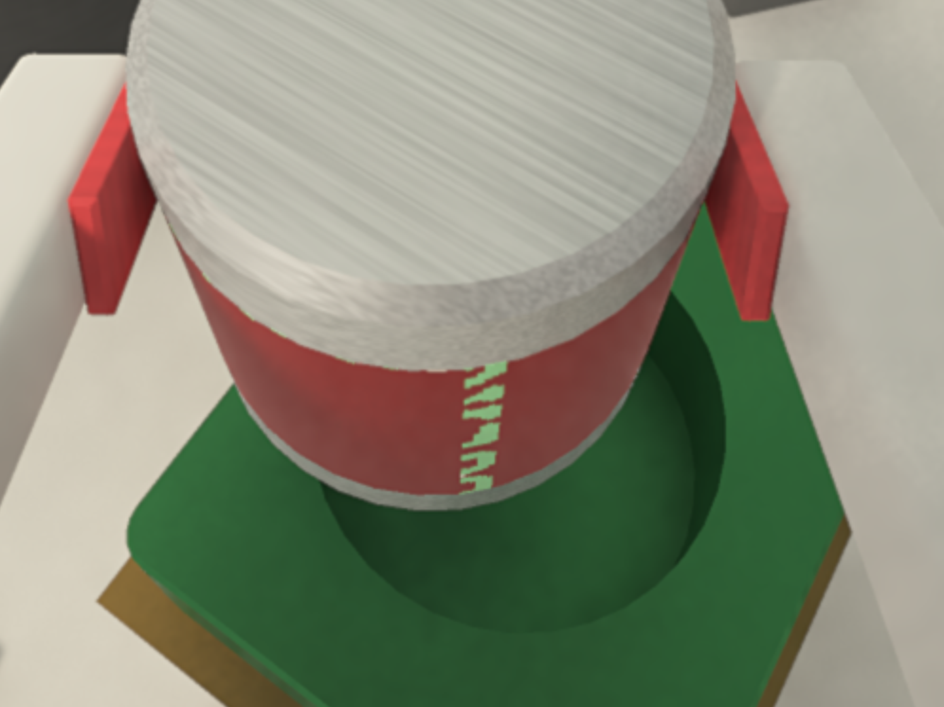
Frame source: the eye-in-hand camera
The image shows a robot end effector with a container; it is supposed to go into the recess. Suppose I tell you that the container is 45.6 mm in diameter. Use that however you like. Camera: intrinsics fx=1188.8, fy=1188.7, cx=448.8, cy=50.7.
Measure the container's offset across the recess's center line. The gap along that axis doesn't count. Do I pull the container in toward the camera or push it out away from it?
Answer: Pull it in toward the camera, 5.0 mm.

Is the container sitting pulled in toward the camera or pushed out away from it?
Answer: Pushed out away from the camera, 5.0 mm.

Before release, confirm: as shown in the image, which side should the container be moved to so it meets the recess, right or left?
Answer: Right

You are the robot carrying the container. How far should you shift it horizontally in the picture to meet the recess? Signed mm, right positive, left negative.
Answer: +10.1 mm
